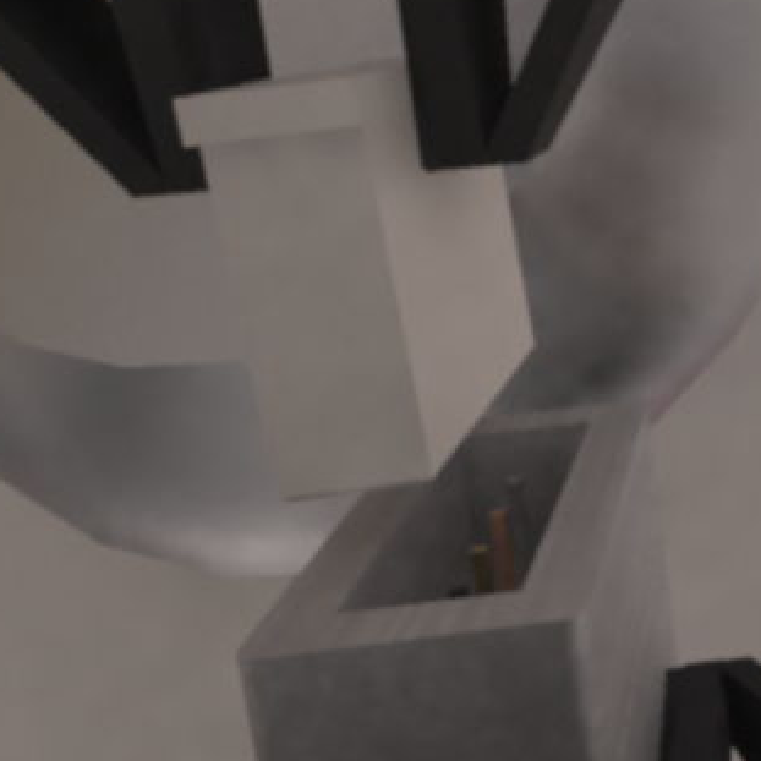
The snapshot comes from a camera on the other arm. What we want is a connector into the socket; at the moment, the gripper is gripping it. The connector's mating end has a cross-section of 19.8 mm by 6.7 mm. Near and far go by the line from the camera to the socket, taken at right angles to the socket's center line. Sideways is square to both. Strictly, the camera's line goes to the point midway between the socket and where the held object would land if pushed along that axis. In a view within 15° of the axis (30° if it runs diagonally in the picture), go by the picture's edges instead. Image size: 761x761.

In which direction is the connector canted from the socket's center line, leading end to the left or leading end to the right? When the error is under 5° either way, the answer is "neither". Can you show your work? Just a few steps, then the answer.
Leading end at (427, 415)
10 mm back along its center line: (390, 229)
If it were straight, that would be at (399, 227)
The difference has a component of 9.4 px to the left
At about 21.35 px/mm, that's 9.4 / 21.35 = 0.4 mm
Its rear end leans asin(0.4 / 10) = 2° that way, so its leading end points to the right
=> neither
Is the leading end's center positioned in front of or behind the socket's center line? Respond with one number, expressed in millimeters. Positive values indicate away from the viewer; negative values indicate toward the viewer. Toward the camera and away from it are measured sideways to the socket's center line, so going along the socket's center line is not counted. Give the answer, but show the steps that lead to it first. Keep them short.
Leading end at (427, 415), socket at (485, 501)
Gap along the axis ≈ 3.3 mm
Pushed straight in, it lands at (436, 474)
Its miss has a component of 35.9 px away from the viewer
Scale that way ≈ 6.83 px/mm
Offset = 35.9 / 6.83 = 5.3 mm
=> 5.3
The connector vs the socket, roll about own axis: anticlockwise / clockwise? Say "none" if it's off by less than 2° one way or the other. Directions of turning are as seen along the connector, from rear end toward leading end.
clockwise
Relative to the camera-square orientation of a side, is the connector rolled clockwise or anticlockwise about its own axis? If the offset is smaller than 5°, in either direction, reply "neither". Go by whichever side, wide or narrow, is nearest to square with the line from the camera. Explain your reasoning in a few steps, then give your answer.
Across its leading end, its midline runs from (362, 424) to (492, 406)
Square to the camera, that would run from (358, 432) to (494, 399)
So it's rolled about 20° clockwise
=> clockwise
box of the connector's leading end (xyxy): [281, 349, 535, 505]
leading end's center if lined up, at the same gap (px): (475, 438)
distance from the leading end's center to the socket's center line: 5.7 mm
